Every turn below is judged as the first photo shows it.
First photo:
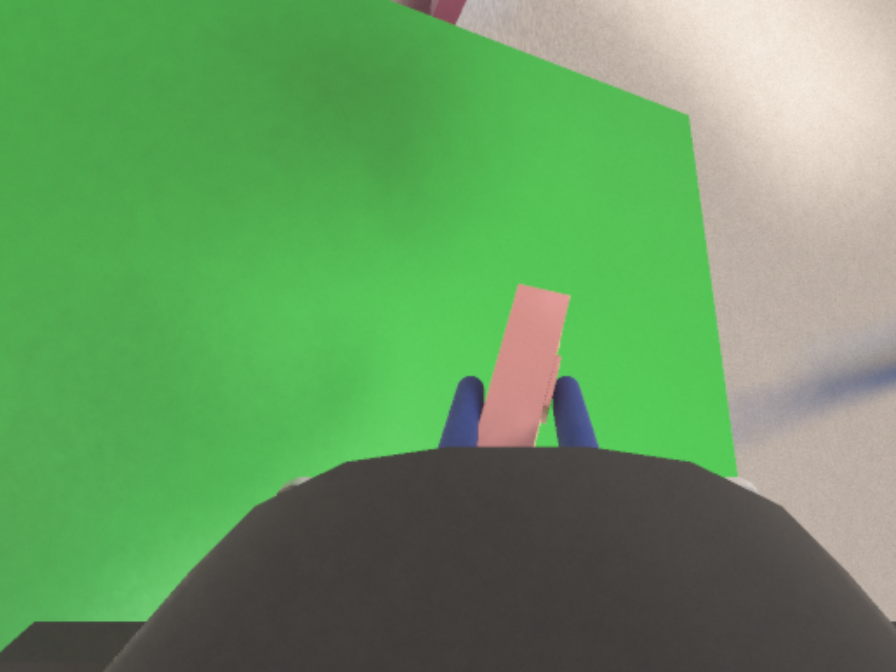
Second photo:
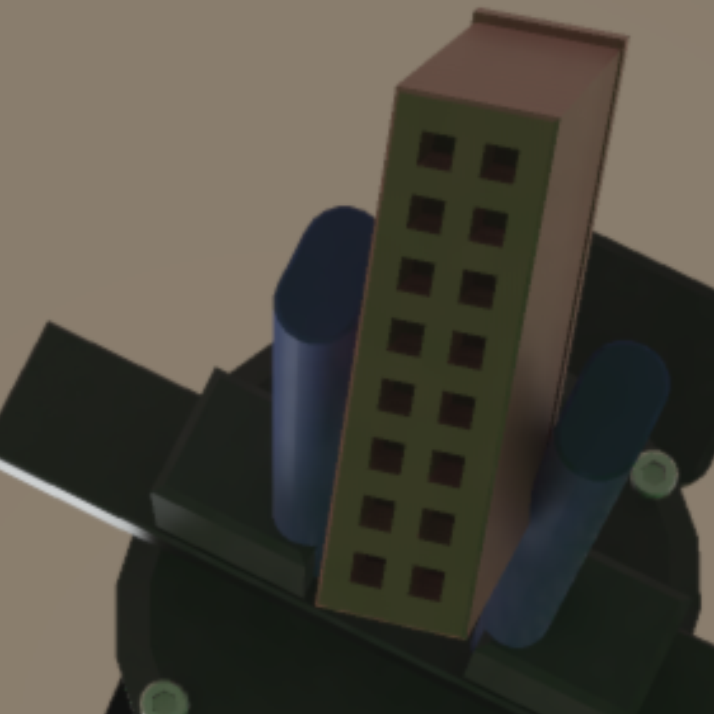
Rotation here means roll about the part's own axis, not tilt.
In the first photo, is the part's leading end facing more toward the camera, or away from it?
away

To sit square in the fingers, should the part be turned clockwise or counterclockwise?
counterclockwise
